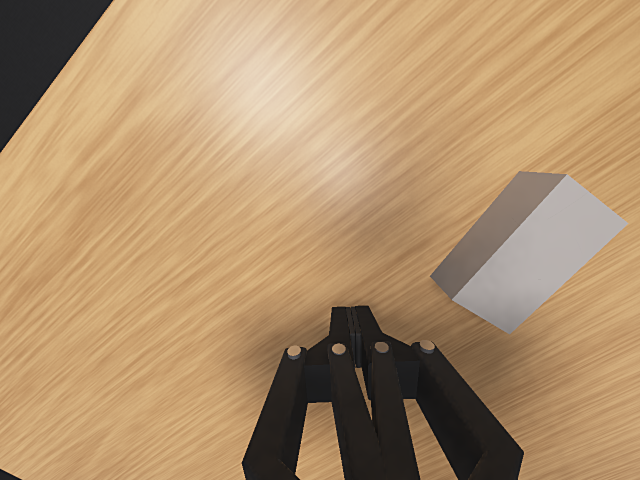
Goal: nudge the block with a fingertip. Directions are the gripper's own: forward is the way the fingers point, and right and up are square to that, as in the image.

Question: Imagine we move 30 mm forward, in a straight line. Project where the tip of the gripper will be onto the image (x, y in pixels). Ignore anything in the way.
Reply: [344, 287]

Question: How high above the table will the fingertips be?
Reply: -25 mm

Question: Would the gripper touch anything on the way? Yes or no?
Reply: Yes

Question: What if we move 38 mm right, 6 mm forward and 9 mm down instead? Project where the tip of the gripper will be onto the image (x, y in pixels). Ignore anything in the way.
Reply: [426, 325]

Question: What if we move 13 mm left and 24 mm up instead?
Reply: [319, 276]

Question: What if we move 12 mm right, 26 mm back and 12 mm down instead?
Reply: [391, 393]
